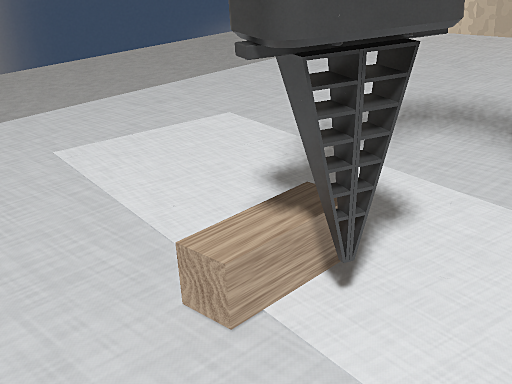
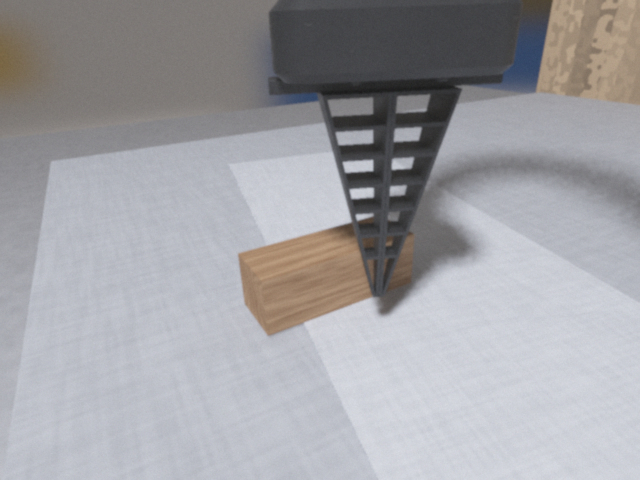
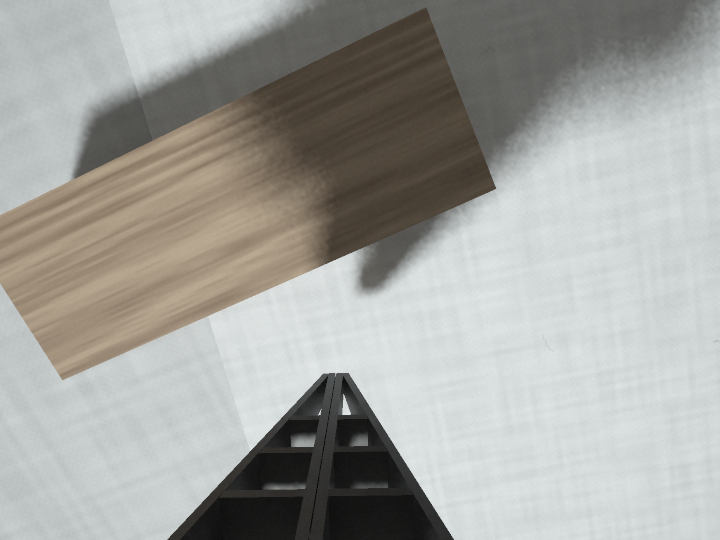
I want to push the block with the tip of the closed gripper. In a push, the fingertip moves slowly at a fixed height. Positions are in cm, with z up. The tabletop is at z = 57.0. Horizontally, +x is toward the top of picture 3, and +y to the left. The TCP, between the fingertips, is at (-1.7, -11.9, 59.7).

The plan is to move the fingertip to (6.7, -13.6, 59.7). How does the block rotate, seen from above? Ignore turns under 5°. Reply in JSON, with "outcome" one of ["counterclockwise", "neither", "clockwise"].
{"outcome": "counterclockwise"}

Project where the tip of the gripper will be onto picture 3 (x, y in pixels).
(414, 20)

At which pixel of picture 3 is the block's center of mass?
(246, 199)

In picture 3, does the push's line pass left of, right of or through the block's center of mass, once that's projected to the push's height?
Right of it
